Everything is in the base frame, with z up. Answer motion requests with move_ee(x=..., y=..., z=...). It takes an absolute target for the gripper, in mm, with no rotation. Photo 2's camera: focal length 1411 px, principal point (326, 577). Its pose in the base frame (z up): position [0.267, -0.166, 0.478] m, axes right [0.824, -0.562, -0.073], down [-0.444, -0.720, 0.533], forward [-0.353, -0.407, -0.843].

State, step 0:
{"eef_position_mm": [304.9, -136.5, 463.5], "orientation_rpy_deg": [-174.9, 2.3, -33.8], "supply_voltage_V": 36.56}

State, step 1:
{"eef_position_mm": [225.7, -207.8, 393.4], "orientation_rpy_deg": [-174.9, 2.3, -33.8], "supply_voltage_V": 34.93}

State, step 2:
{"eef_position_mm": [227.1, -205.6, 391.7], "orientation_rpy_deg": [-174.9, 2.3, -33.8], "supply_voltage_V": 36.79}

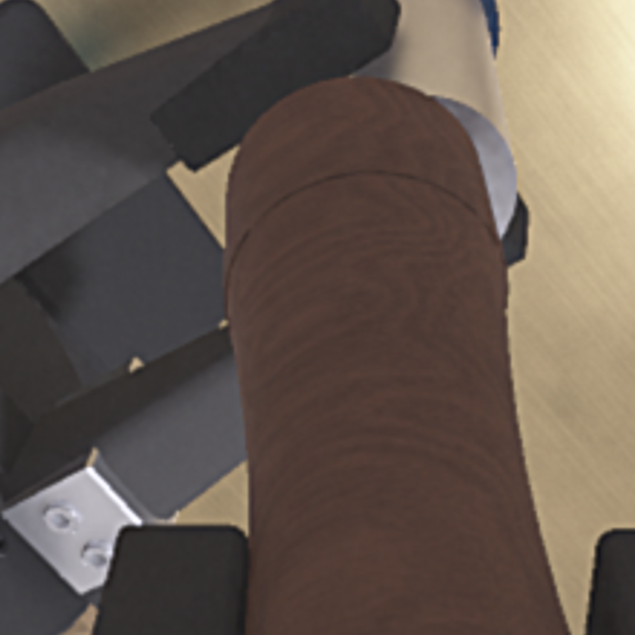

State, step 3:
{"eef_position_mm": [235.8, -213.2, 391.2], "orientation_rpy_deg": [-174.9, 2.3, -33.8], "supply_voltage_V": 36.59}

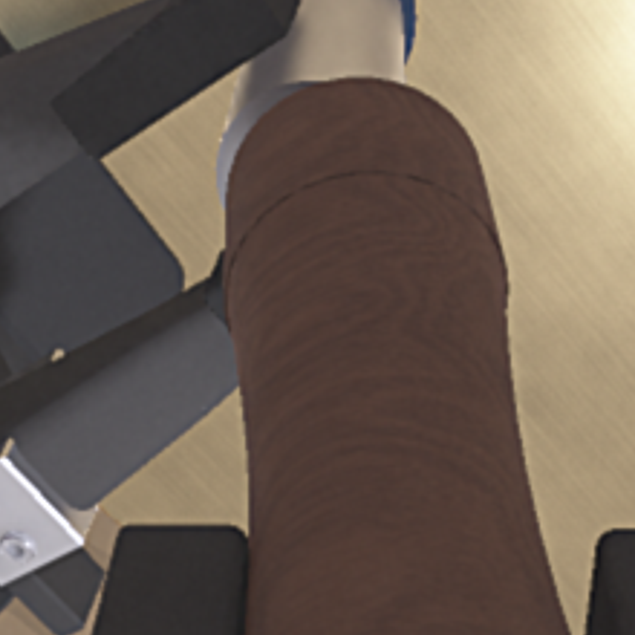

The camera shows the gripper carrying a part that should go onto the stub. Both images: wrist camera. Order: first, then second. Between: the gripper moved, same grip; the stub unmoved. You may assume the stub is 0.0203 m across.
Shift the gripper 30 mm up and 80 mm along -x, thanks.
move_ee(x=155.8, y=-213.2, z=421.2)

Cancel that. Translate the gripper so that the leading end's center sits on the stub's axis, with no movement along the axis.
move_ee(x=231.7, y=-210.9, z=391.4)

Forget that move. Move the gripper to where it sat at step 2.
move_ee(x=227.1, y=-205.6, z=391.7)

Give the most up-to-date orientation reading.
[-174.9, 2.3, -33.8]
